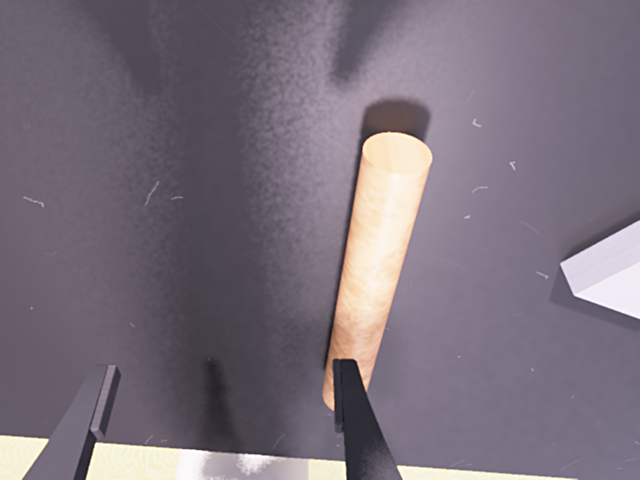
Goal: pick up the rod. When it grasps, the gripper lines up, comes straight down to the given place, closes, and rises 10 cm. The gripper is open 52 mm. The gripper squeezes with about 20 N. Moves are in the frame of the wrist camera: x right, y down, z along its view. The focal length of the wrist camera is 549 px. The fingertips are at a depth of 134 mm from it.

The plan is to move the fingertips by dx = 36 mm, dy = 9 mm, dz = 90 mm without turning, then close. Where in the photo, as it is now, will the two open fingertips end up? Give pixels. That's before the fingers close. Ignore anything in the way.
(288, 339) and (416, 336)

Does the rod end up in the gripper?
Yes
